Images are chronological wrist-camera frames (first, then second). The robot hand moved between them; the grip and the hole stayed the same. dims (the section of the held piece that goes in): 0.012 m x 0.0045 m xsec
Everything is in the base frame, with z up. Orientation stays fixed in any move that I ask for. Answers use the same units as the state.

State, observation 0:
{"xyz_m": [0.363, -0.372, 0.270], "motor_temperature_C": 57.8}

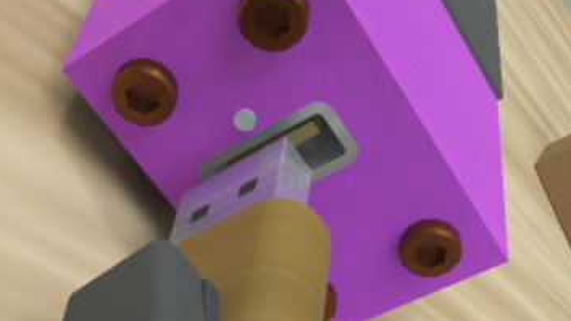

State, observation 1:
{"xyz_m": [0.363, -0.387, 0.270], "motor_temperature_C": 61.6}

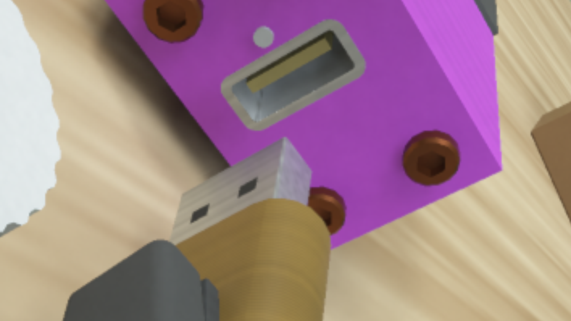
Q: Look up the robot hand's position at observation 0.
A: [0.363, -0.372, 0.270]
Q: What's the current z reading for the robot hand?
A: 0.270 m
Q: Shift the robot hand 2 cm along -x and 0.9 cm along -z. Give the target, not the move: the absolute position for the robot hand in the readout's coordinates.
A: [0.343, -0.387, 0.261]
